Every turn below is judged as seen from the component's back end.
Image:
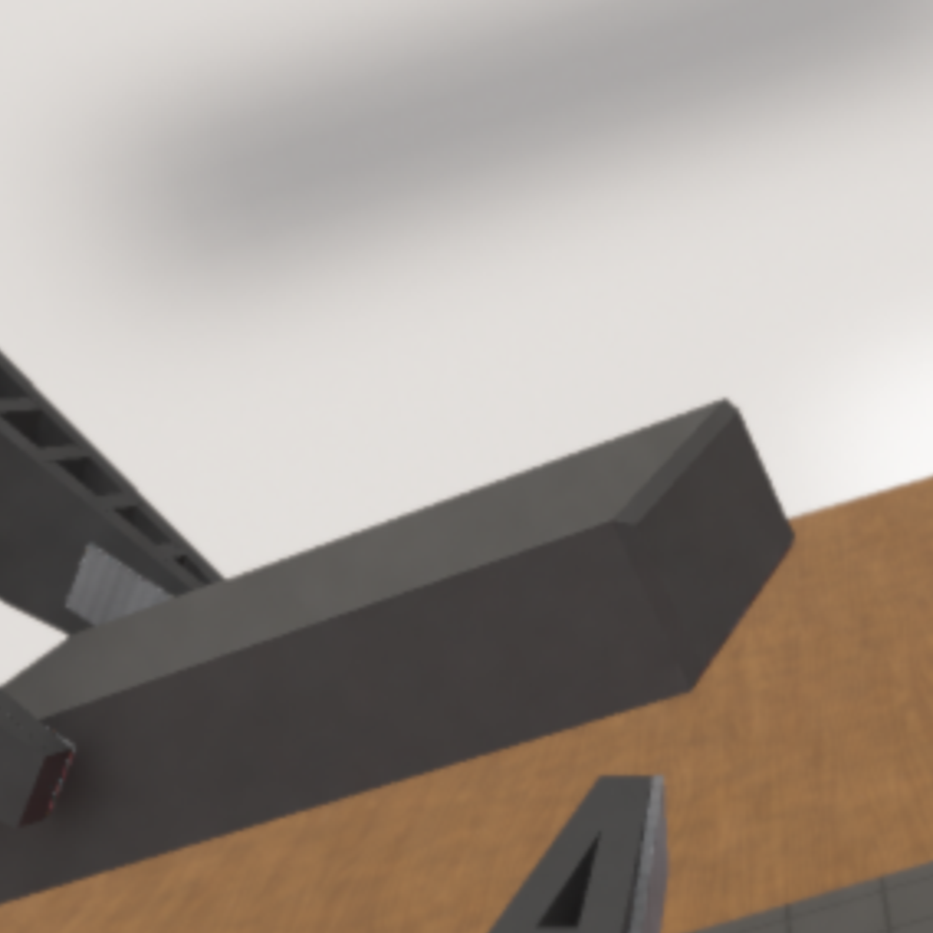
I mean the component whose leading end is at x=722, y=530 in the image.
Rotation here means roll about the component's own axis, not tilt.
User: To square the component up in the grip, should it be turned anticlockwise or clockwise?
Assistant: anticlockwise
